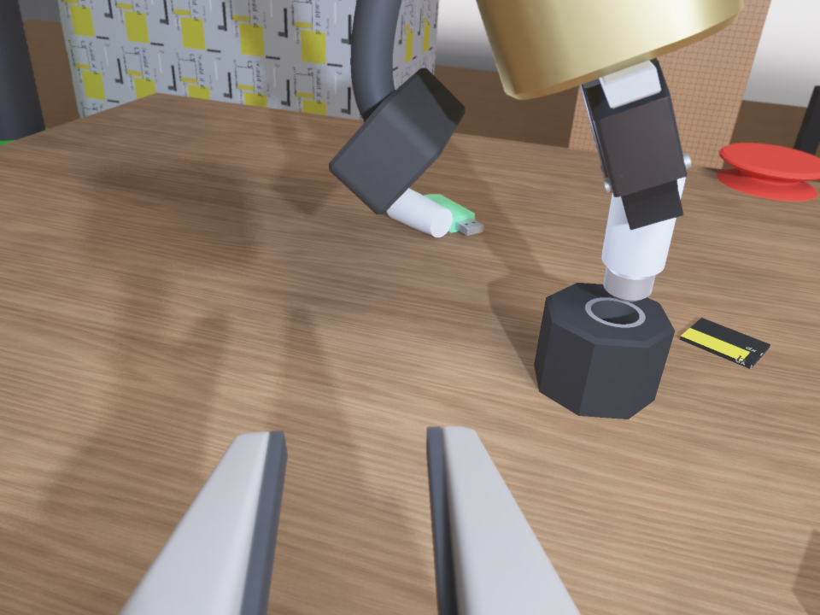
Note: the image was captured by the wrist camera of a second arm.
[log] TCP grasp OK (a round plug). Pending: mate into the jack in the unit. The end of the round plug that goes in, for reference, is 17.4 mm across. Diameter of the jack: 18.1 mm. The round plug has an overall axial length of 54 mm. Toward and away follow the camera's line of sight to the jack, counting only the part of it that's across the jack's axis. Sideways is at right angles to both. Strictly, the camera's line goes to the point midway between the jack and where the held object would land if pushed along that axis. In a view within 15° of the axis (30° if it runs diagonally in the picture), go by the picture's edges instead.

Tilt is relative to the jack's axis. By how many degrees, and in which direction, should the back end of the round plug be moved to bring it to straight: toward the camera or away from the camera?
6.9°, away from the camera

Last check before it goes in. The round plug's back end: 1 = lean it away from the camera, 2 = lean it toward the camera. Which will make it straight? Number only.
1

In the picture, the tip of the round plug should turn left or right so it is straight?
left

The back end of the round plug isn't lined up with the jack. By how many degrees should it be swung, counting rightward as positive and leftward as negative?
+1.8°

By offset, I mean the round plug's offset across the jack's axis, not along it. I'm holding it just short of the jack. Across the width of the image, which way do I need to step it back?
To the left.
